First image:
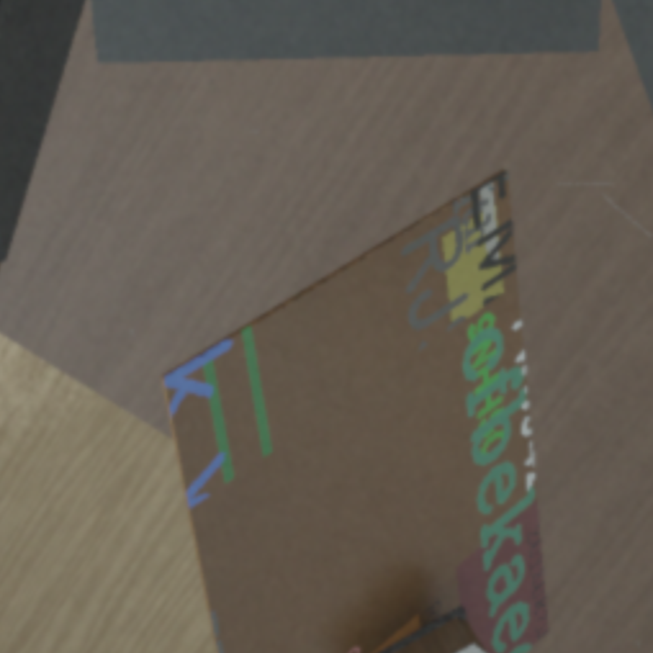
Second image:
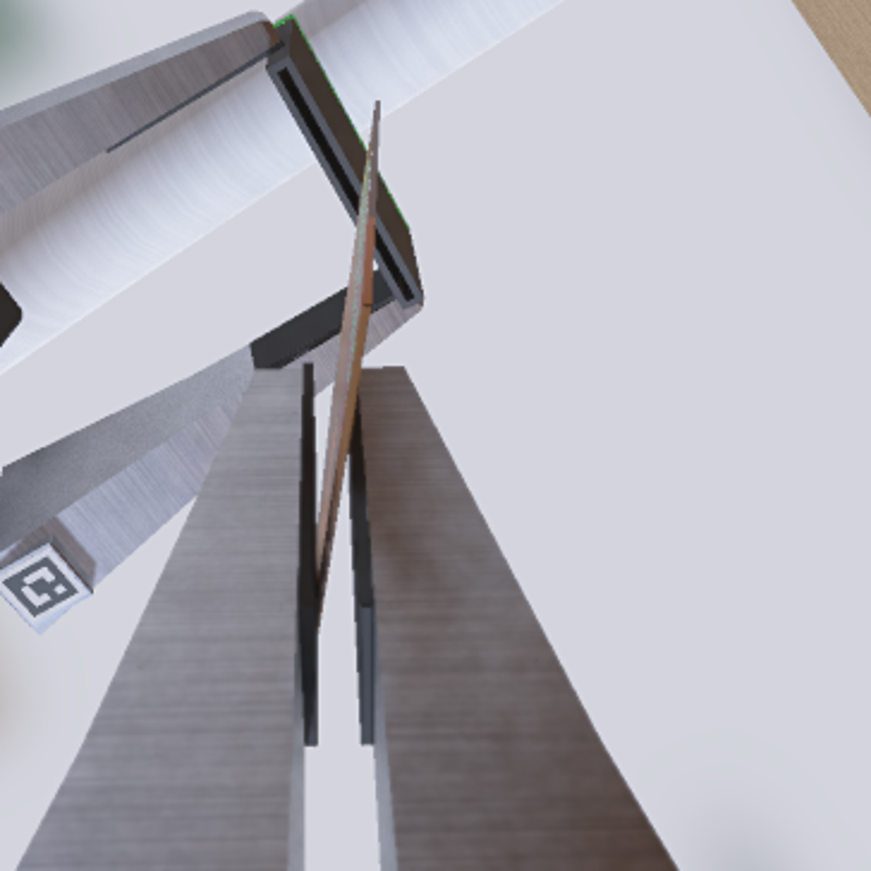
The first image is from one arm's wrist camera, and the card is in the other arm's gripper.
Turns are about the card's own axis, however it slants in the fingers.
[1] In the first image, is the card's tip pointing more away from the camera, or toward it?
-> toward
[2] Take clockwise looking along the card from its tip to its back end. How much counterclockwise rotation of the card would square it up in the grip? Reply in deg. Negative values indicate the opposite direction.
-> -9
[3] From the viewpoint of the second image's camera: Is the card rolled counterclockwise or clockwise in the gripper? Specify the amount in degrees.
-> clockwise, 9 degrees
